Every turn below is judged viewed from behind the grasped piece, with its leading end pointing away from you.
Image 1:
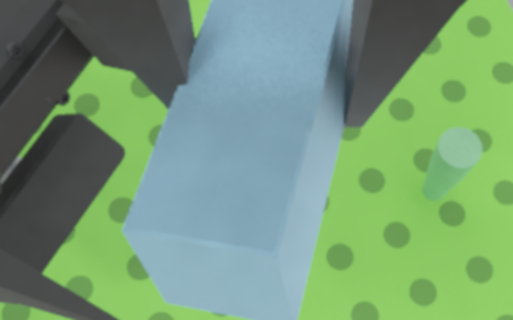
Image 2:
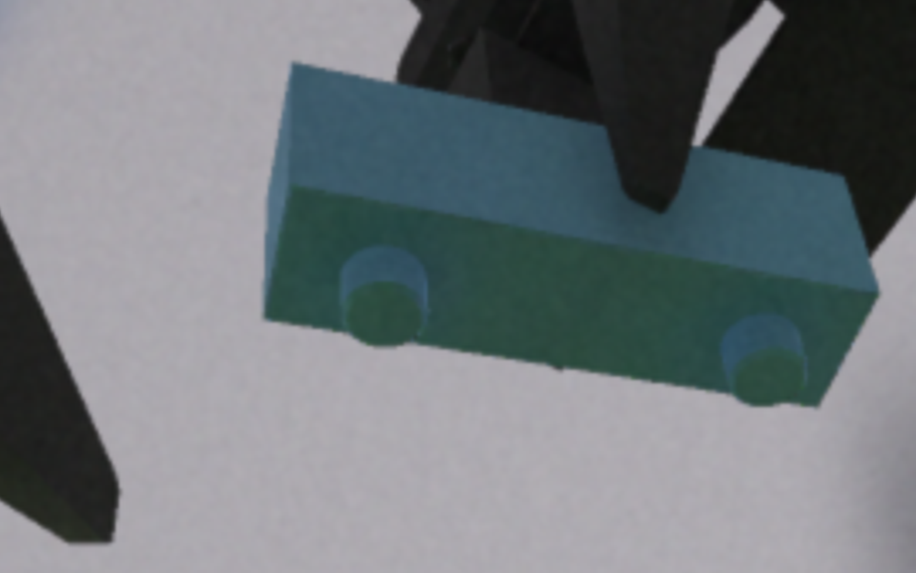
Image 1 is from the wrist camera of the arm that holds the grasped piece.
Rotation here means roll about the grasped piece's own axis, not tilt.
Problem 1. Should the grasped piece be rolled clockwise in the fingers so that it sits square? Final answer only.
No
